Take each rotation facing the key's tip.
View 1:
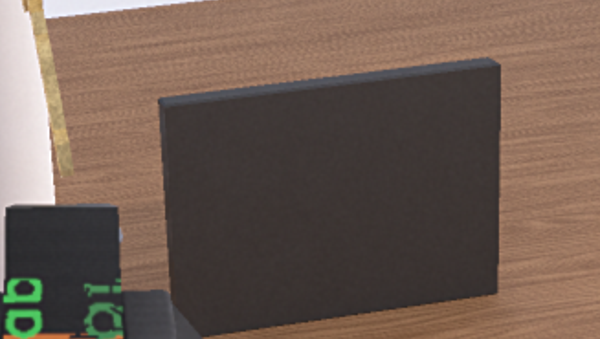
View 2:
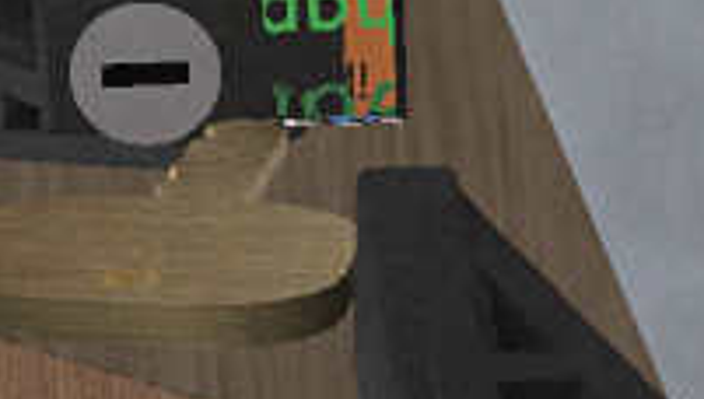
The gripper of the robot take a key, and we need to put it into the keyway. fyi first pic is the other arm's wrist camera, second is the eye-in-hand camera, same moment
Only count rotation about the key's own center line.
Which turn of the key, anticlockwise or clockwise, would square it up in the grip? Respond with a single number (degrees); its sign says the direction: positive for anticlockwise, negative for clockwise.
-1
